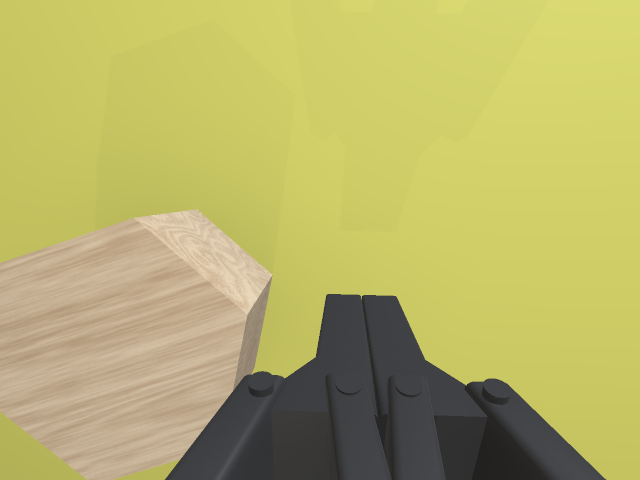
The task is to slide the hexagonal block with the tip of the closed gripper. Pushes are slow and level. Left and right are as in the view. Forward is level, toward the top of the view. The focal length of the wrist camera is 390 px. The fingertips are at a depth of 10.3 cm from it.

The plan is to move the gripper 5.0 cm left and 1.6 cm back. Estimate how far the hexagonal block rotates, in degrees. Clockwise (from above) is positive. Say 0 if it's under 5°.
21

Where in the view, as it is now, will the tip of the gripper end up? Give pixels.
(175, 383)

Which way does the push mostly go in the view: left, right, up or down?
left
